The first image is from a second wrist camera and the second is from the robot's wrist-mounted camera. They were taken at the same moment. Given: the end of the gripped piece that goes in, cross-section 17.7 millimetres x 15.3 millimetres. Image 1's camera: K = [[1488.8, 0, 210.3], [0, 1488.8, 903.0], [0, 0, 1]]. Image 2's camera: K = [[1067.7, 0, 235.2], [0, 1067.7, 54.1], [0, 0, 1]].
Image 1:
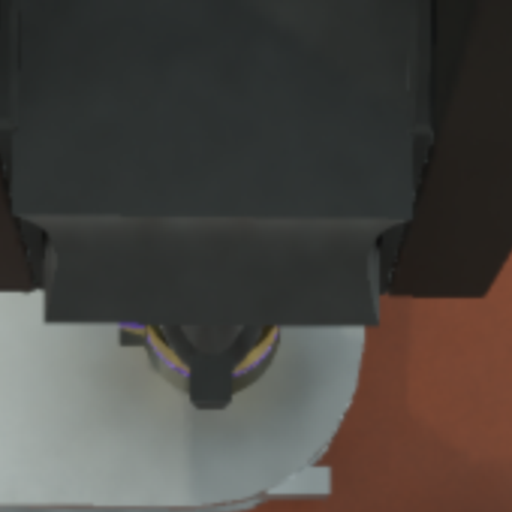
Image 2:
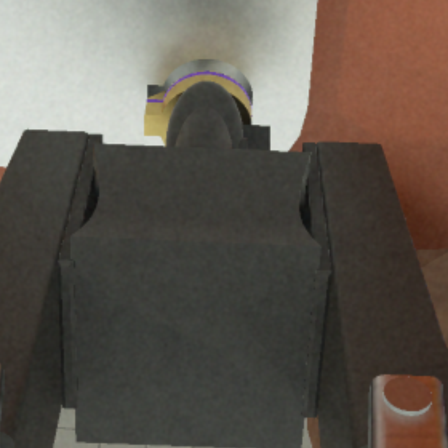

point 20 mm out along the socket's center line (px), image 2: (203, 167)
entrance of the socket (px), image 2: (207, 98)
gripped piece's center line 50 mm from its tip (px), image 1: (213, 87)
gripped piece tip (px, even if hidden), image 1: (211, 324)
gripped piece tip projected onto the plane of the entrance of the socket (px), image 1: (211, 326)
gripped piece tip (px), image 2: (207, 100)
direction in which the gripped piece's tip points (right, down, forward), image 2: [0.01, -0.44, 0.90]
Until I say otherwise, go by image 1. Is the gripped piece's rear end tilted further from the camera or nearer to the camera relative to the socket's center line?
further
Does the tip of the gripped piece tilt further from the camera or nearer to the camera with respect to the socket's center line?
nearer
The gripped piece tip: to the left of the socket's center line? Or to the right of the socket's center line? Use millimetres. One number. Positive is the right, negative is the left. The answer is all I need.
0
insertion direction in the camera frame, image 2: [0.01, -0.50, 0.87]
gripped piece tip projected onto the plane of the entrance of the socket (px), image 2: (207, 98)
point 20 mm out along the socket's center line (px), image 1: (211, 264)
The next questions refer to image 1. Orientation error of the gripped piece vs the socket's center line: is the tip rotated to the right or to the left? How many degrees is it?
0.0 degrees
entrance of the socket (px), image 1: (211, 326)
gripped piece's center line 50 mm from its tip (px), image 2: (196, 283)
